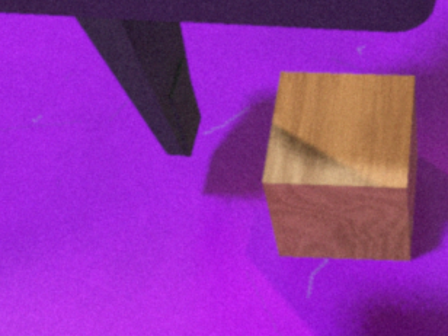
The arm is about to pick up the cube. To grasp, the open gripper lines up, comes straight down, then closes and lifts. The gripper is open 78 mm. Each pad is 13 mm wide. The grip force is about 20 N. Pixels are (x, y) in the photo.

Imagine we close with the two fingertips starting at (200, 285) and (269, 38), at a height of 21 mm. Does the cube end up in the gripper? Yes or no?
No
